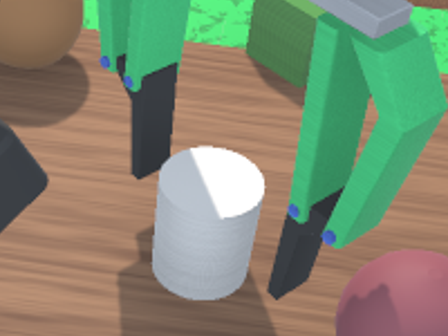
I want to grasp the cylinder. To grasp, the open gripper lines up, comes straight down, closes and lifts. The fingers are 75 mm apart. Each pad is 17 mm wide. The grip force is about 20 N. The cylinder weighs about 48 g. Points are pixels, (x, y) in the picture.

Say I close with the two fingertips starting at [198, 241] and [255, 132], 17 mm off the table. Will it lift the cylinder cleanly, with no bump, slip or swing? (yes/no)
no
